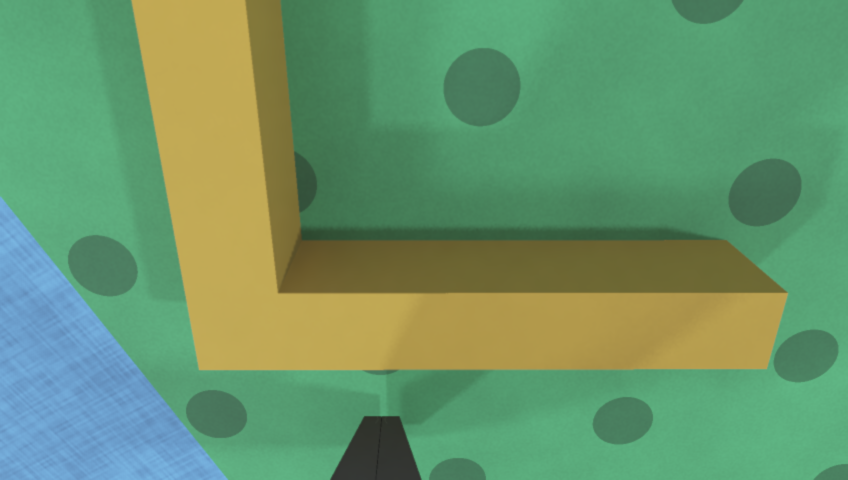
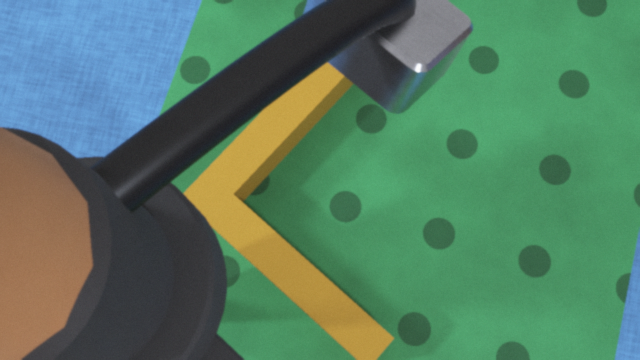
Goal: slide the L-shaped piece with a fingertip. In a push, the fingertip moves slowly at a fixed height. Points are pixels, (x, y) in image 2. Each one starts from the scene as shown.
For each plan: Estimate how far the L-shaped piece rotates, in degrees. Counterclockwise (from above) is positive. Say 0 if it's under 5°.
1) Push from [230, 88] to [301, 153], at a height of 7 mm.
-10
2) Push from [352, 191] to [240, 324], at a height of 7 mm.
-15
